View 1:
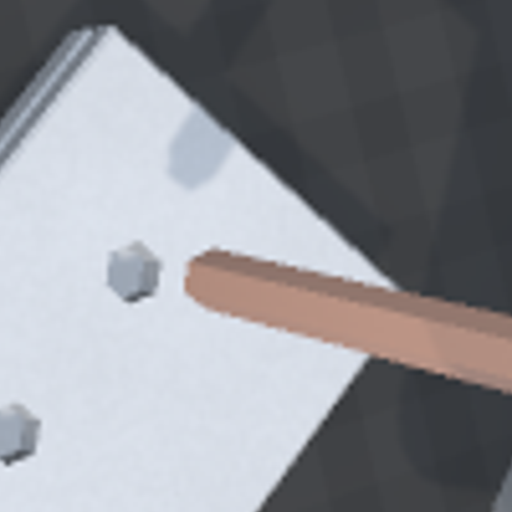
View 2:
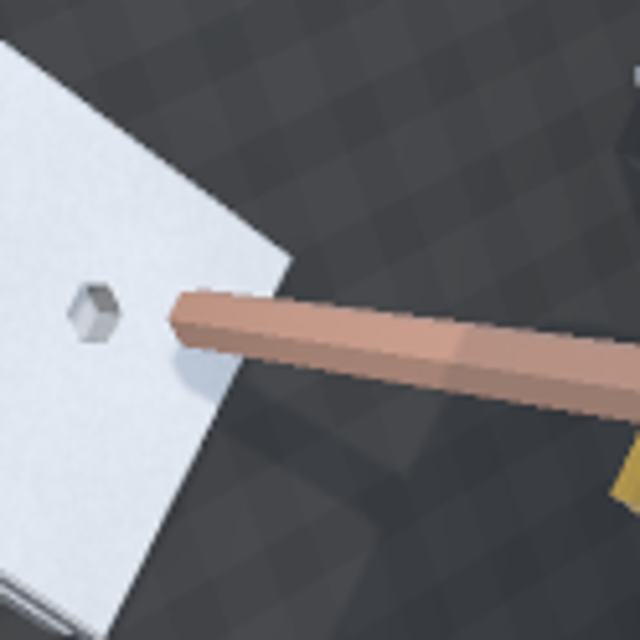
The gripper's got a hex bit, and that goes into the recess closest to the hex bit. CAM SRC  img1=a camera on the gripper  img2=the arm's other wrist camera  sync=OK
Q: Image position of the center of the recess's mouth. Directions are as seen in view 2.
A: [94, 313]
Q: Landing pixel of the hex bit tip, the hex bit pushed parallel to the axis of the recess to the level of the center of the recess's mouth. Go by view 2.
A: [93, 314]
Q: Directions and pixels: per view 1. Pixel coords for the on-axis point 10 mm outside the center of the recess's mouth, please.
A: [195, 276]
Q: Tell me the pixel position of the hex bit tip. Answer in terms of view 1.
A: [207, 278]
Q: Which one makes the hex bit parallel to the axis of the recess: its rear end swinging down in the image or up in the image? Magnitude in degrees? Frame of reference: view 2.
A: up, 3°
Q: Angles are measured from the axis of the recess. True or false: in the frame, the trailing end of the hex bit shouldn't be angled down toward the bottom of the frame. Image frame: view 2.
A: True
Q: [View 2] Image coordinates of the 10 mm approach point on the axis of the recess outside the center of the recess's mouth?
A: [178, 316]
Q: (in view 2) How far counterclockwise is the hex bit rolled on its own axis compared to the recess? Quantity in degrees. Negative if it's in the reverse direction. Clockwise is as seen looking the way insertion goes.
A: 4
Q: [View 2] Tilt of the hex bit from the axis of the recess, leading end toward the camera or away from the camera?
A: away
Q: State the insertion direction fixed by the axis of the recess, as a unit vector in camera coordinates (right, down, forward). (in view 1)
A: [-0.34, 0.08, 0.94]
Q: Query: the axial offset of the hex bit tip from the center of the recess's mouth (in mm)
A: 11.8 mm
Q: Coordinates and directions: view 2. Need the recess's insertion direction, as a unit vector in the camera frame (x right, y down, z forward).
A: [-0.49, 0.10, 0.87]
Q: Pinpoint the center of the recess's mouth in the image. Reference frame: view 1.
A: [133, 272]
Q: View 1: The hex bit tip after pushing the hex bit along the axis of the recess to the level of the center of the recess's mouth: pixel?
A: [134, 274]
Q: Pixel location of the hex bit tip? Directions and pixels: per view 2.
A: [193, 317]
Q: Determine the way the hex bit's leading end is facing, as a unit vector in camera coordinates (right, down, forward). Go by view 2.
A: [-0.41, 0.05, 0.91]
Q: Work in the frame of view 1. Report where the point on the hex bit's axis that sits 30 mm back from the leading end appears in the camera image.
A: [457, 341]
